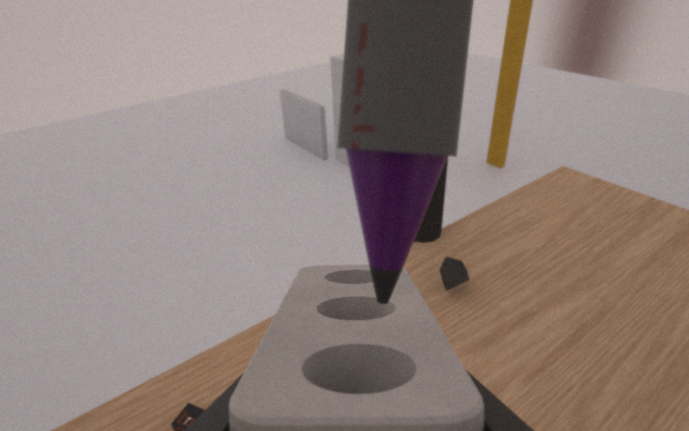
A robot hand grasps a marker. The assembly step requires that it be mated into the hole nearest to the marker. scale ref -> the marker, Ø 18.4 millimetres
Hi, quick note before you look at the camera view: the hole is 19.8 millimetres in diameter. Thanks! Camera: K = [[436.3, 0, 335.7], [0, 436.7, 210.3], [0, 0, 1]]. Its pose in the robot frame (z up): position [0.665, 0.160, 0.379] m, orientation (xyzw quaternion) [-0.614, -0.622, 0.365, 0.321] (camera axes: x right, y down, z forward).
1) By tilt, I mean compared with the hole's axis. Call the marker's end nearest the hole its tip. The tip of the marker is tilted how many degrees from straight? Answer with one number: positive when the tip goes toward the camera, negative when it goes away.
-3°
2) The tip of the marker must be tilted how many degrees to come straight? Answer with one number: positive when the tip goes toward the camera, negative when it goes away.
+3°
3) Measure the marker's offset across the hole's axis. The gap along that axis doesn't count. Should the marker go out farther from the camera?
Yes
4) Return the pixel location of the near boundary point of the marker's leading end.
(382, 303)
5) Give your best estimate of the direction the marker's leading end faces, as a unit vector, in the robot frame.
[0.41, -0.10, -0.91]
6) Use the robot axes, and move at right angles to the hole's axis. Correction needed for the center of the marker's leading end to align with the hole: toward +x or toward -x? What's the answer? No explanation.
-x
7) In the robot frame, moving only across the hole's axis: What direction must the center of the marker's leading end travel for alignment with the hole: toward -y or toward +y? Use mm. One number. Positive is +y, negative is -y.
-4.2
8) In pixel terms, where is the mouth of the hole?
(358, 365)
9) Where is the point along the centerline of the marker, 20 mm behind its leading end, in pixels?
(393, 180)
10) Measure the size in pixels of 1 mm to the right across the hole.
5.8
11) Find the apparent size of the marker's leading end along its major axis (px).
11 px
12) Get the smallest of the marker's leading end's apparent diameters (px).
4 px
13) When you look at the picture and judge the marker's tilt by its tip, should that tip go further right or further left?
The tip should go further right.
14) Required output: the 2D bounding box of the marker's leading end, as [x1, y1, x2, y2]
[377, 300, 388, 304]
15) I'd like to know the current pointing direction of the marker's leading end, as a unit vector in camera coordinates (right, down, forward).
[-0.07, 0.99, 0.14]
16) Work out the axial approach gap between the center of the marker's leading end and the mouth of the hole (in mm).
12.0 mm
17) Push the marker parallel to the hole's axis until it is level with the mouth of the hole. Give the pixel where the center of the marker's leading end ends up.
(383, 372)
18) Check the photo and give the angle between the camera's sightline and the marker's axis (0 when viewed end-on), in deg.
71°
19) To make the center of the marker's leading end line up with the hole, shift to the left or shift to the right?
Left
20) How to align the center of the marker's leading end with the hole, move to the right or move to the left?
Left
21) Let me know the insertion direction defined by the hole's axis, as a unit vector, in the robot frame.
[0.46, 0.00, -0.89]
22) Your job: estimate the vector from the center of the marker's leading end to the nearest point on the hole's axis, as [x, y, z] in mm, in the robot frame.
[-2.5, -4.2, -1.3]
